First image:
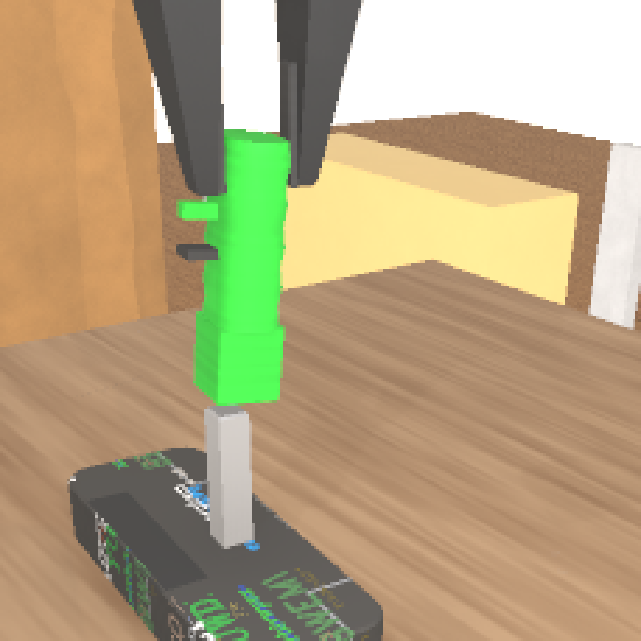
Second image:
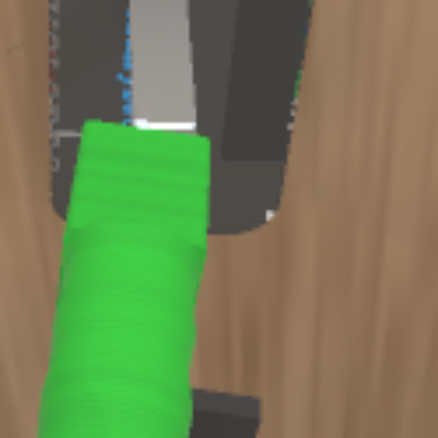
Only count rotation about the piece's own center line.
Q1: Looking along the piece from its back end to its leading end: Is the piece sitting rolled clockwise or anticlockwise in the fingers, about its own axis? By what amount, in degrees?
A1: 4 deg clockwise
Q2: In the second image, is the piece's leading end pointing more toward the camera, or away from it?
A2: away
